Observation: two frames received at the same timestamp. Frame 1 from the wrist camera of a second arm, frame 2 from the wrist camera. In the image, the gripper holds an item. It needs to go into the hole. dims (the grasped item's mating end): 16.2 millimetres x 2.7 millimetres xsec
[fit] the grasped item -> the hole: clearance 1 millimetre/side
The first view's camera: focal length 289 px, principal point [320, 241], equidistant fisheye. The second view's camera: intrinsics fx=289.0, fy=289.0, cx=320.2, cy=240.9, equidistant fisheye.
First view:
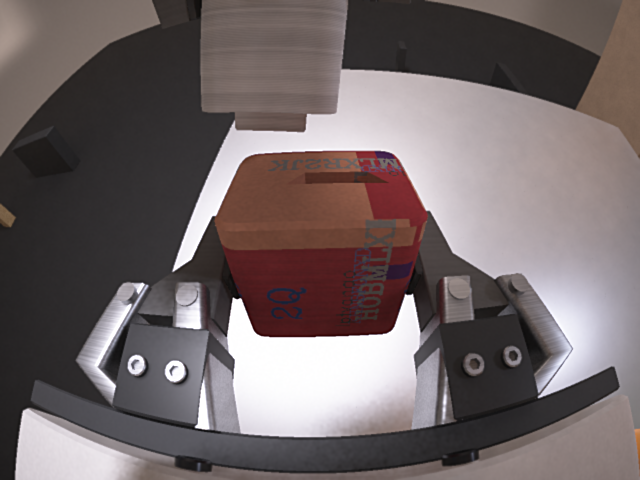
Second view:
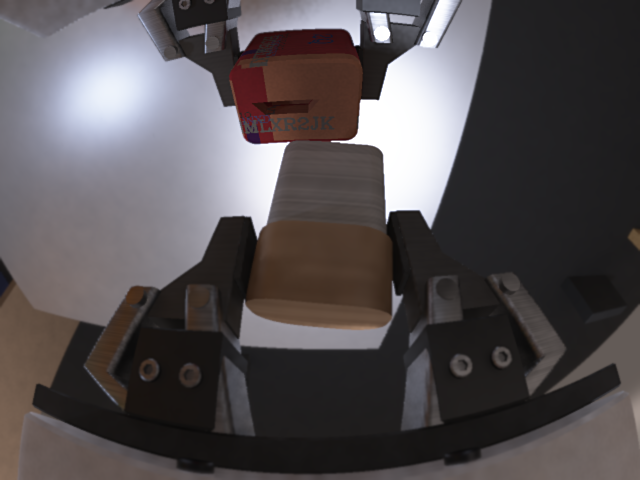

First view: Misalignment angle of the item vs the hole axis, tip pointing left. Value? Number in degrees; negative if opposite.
6

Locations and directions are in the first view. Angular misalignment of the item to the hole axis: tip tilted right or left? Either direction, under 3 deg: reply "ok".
left

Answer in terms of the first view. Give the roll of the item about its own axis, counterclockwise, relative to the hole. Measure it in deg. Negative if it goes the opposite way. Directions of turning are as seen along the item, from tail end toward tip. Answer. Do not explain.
0

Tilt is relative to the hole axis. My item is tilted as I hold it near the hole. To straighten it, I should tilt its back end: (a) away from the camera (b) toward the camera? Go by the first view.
b

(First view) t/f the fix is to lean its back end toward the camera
true

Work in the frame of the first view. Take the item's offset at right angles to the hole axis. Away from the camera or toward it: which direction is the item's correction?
Toward the camera.

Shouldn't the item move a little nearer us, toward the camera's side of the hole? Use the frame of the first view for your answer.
Yes

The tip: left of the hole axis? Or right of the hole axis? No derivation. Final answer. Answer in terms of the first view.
left
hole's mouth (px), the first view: [336, 177]
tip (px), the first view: [270, 129]
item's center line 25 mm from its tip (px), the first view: [275, 21]
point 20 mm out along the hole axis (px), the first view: [337, 76]
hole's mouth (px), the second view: [285, 107]
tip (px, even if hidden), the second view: [334, 151]
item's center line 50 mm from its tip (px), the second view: [318, 314]
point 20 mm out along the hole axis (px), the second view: [278, 147]
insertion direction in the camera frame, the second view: [0.00, -0.84, 0.55]
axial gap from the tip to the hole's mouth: 6.0 mm
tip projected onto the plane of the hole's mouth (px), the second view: [334, 140]
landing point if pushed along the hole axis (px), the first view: [273, 153]
